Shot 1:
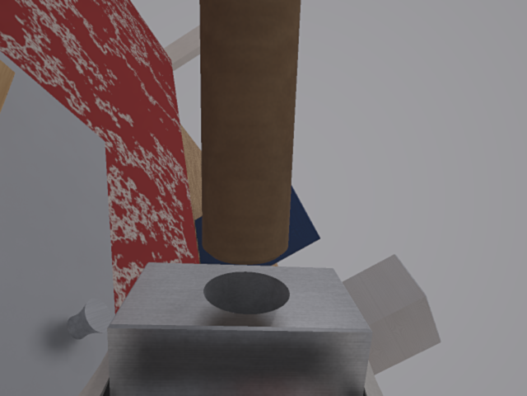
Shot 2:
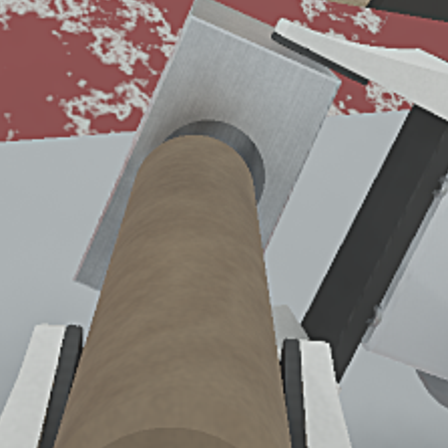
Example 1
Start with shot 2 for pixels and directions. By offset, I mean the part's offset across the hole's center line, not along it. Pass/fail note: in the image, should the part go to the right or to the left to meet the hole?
To the right
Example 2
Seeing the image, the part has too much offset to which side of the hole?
The left
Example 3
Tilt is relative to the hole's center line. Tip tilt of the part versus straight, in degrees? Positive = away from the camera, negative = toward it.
-2°
